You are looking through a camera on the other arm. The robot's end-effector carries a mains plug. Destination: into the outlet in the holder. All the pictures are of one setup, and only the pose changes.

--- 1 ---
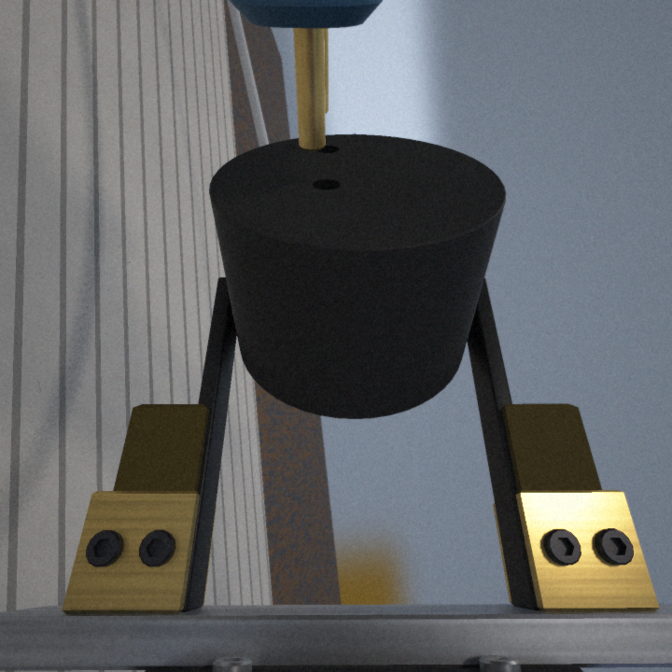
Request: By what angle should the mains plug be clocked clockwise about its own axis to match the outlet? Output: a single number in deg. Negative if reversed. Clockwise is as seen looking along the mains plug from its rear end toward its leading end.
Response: -1
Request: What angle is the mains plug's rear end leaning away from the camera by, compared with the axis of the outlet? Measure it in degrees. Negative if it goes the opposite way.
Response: -2
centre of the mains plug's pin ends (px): (315, 128)
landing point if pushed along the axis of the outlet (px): (316, 164)
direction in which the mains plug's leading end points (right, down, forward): [-0.01, 0.73, 0.68]

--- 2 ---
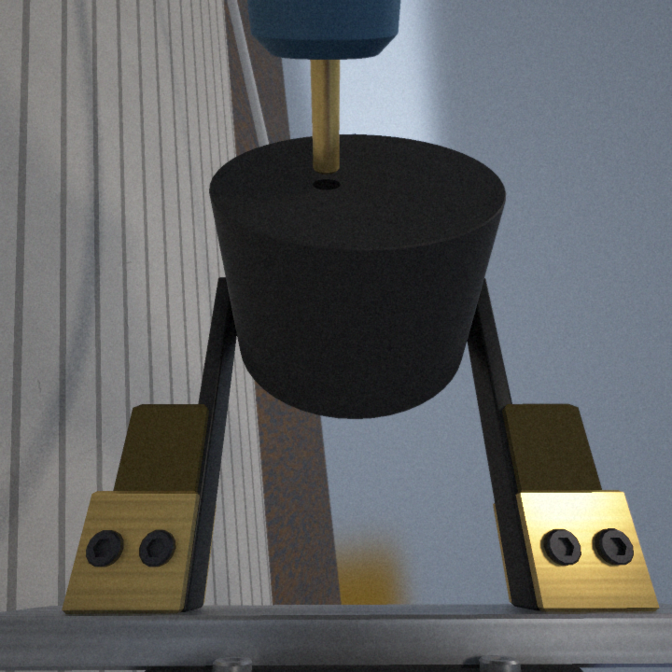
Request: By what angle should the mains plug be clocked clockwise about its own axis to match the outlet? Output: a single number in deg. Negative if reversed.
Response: 0
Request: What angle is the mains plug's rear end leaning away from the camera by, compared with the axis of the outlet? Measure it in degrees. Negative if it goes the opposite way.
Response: 0
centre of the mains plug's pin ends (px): (326, 152)
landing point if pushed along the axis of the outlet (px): (327, 165)
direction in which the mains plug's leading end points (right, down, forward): [0.00, 0.76, 0.66]

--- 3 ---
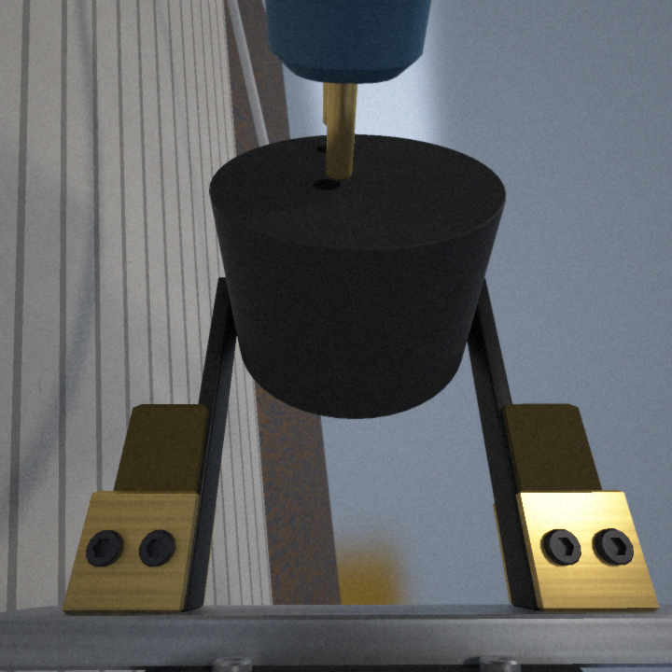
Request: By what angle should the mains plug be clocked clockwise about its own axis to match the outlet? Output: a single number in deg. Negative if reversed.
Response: 3
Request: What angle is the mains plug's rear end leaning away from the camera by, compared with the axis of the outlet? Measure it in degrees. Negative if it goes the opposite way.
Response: -9
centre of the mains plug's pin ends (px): (336, 147)
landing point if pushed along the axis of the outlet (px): (336, 167)
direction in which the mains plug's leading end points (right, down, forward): [-0.03, 0.64, 0.77]

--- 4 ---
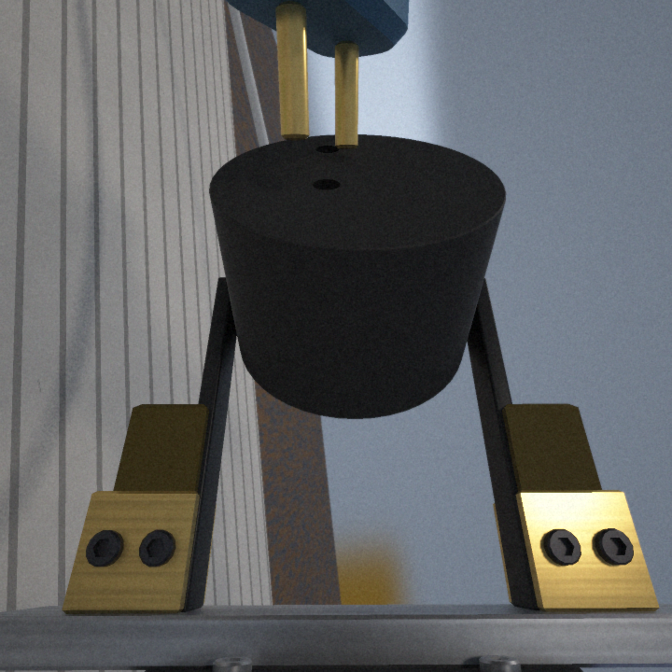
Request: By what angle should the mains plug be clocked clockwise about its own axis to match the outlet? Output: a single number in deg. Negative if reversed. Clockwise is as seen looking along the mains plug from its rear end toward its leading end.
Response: -26
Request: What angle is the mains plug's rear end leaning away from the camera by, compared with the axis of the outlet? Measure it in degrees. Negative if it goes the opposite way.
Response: 22
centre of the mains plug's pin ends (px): (323, 144)
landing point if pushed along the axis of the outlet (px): (324, 174)
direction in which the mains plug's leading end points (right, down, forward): [0.01, 0.94, 0.33]

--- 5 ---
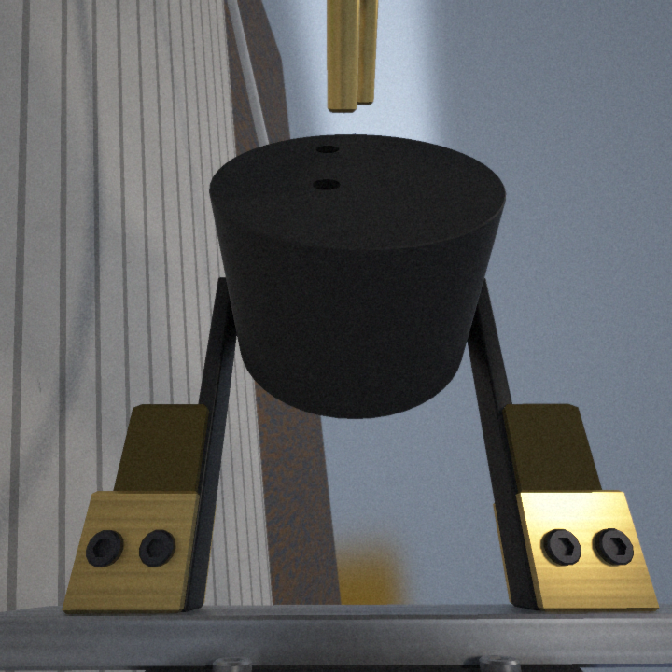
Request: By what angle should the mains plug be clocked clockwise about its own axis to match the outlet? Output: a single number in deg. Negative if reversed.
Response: -12
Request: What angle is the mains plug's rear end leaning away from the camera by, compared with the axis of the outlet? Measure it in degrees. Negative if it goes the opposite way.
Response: 9
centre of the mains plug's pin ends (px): (353, 107)
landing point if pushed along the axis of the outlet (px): (351, 177)
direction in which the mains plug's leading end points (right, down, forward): [-0.01, 0.85, 0.52]

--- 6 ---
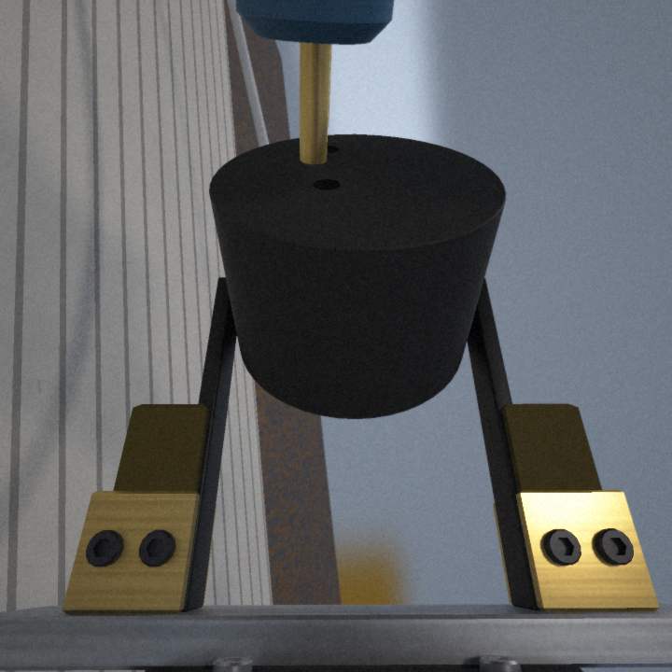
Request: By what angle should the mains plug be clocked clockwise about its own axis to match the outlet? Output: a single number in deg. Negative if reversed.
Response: -1
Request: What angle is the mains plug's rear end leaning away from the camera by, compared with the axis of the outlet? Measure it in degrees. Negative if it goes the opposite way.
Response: 0
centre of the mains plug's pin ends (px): (315, 144)
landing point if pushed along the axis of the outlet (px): (316, 168)
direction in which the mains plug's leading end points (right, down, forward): [-0.05, 0.75, 0.66]

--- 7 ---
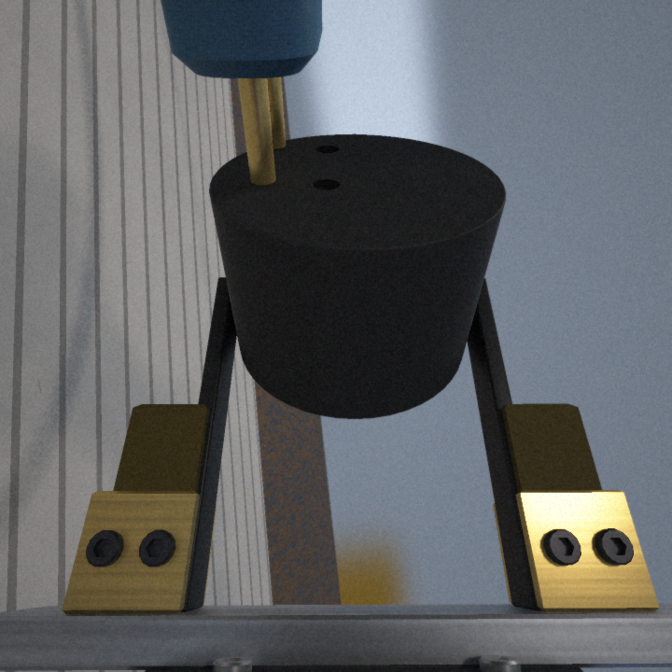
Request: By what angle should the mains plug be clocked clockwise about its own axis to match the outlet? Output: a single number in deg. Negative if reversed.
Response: 0
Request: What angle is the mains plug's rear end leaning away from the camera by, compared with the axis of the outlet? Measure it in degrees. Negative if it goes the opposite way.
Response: 0
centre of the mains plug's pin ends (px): (270, 163)
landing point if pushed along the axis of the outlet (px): (270, 164)
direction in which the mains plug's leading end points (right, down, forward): [0.00, 0.76, 0.66]

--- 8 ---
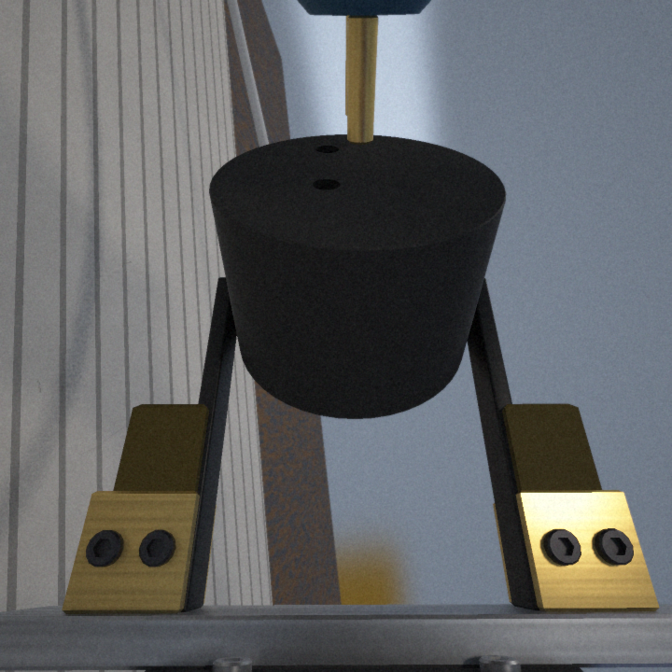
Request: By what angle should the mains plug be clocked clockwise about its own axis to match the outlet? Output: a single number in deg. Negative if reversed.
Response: 0
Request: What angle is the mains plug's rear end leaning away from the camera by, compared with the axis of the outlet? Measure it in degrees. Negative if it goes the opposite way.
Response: 2
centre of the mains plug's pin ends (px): (357, 128)
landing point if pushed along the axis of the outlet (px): (356, 161)
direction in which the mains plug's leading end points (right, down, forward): [0.01, 0.78, 0.62]
